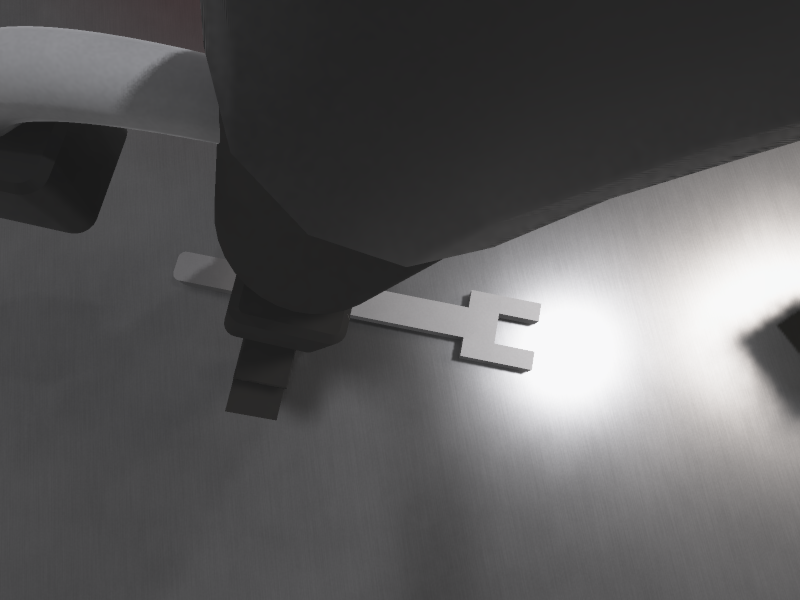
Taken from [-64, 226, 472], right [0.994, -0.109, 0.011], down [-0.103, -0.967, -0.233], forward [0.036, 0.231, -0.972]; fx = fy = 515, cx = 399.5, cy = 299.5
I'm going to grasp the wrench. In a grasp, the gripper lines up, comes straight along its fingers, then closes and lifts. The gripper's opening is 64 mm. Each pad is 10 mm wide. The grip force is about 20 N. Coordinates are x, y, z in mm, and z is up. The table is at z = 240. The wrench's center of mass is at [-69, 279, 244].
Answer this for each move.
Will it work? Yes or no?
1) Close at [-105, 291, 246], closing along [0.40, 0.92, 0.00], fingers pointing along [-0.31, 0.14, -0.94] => Yes
